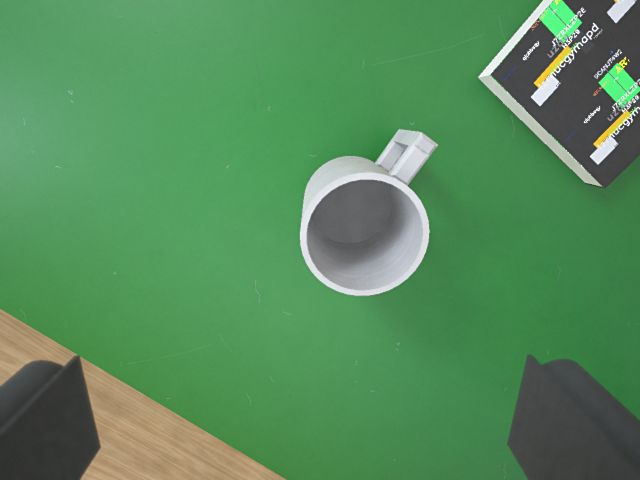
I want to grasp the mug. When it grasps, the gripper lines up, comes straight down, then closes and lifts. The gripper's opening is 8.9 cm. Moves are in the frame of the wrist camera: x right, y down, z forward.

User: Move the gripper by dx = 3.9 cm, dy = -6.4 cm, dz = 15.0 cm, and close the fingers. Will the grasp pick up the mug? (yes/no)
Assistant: no

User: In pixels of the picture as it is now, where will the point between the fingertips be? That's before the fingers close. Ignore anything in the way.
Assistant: (377, 191)

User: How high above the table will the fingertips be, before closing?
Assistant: 5.8 cm
